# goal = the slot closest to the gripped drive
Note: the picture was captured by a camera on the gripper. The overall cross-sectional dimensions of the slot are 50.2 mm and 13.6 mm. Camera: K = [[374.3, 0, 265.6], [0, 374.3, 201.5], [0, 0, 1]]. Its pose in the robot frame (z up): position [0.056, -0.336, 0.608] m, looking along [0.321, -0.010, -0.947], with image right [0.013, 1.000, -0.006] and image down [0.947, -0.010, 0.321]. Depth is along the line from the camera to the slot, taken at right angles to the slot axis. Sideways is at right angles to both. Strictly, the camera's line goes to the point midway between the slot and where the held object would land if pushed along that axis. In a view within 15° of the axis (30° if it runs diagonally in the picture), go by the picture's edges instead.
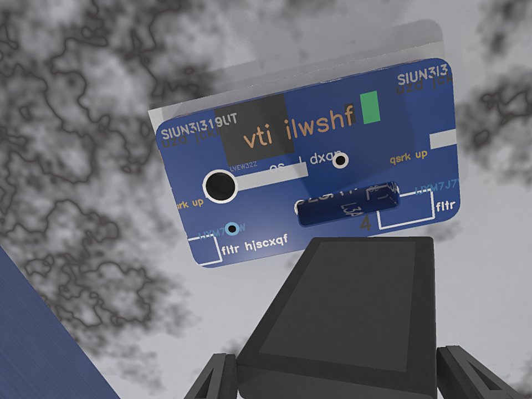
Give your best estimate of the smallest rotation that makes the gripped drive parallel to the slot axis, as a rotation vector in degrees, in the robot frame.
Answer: [-22, -3, 0]

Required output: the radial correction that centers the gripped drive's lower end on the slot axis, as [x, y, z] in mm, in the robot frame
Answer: [-6.9, -2.1, 0.0]

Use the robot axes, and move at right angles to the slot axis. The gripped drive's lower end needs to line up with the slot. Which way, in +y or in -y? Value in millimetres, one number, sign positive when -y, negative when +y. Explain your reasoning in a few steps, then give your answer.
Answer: Move right ≈ 1.9 mm, along [-0.52, 0.85, 0.00]
Move away from the camera ≈ -7.0 mm, along [0.85, 0.52, 0.00]
y: 1.9 × 0.85 + -7.0 × 0.52 = -2.0 mm
Answer: 2.0

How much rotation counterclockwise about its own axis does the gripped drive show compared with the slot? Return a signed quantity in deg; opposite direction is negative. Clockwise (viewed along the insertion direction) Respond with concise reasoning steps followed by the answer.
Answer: Across its tip, its midline runs from (314,249) to (432,250)
Matched to the slot, that would run from (314,250) to (432,248)
So it's rolled about 2° clockwise
Answer: -2

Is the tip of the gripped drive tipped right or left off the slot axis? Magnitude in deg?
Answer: Right, 20°

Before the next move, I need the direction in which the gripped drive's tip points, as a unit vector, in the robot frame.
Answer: [-0.05, 0.37, -0.93]

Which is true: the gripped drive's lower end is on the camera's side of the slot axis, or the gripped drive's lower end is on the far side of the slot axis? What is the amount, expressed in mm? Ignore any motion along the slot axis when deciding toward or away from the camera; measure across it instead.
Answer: Far side, 7.0 mm

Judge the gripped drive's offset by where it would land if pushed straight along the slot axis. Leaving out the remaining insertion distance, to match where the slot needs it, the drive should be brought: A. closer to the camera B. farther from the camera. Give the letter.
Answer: A

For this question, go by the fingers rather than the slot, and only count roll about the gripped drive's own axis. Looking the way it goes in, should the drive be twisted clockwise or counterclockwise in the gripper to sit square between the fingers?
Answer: It should be twisted clockwise in the gripper.

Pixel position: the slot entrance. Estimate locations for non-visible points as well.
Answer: (347,204)

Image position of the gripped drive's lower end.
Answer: (369,249)

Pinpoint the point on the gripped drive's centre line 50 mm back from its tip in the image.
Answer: (346,325)

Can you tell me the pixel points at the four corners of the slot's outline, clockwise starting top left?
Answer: (295,202), (396,181), (399,206), (301,227)

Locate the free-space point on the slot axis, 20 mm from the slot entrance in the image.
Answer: (356,219)

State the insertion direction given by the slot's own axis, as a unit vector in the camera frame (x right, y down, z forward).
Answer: [0.01, -0.32, 0.95]

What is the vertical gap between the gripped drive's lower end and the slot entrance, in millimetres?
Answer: 36.7 mm

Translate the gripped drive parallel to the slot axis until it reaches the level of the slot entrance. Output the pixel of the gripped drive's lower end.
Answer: (351,217)

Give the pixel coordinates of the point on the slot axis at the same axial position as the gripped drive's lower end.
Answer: (365,234)

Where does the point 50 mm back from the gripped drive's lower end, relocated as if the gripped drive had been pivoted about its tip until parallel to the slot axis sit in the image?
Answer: (414,326)
